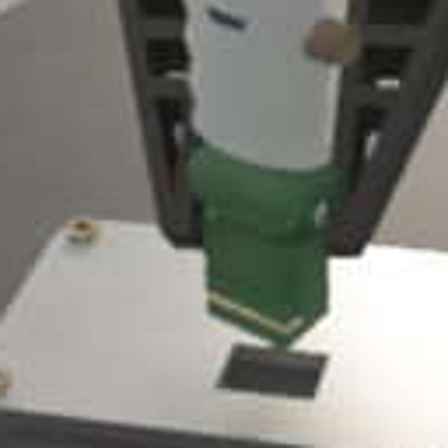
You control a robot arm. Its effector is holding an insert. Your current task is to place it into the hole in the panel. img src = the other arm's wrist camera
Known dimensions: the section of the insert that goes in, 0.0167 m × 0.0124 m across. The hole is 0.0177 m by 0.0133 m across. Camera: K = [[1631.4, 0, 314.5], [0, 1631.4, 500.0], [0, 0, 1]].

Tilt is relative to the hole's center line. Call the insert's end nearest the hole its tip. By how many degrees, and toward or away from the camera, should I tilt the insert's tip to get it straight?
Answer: 3 degrees, toward the camera.
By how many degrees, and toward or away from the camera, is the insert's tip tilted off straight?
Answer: 3 degrees, away from the camera.
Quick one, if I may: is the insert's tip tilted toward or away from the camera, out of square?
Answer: Away
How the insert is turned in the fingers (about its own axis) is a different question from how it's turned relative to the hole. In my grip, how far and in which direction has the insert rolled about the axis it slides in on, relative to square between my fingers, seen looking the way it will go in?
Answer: 23° clockwise
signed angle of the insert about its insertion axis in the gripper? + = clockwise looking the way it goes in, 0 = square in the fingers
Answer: +23°
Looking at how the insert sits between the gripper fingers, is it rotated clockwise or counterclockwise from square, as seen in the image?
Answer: Clockwise
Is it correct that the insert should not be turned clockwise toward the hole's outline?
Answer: Yes
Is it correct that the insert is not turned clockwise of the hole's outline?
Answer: No
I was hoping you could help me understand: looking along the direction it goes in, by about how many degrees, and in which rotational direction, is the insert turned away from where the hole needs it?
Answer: 23° clockwise
